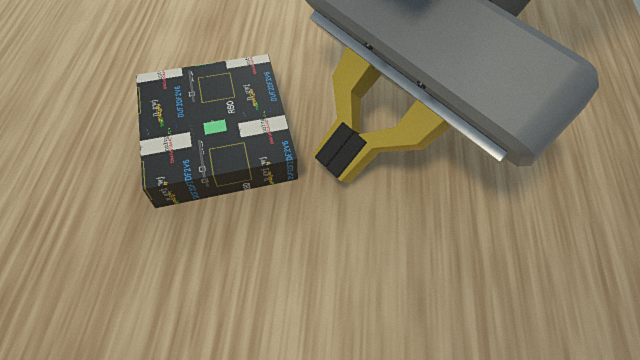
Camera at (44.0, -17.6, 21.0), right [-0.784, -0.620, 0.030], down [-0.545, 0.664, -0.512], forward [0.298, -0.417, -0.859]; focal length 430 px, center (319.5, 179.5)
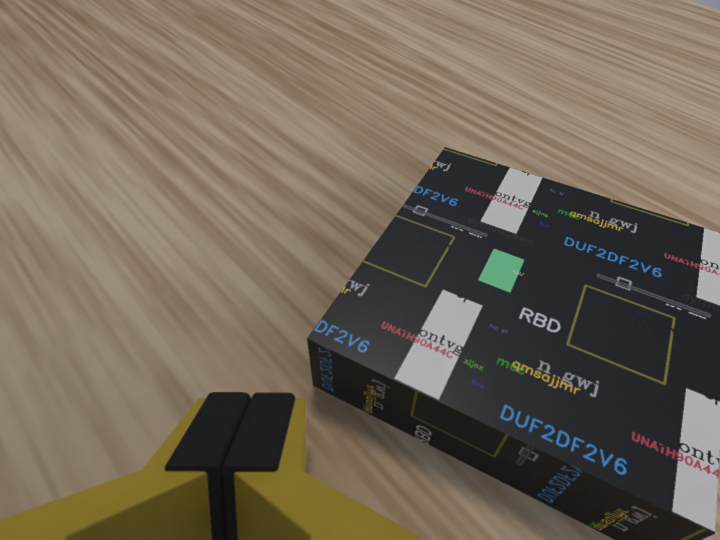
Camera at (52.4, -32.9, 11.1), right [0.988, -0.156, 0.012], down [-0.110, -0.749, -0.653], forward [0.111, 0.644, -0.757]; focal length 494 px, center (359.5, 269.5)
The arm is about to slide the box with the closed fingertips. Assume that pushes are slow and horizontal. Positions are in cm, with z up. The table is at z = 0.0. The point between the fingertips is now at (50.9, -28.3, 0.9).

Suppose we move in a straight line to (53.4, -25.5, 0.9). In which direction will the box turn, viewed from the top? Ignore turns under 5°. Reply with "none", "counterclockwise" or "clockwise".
clockwise
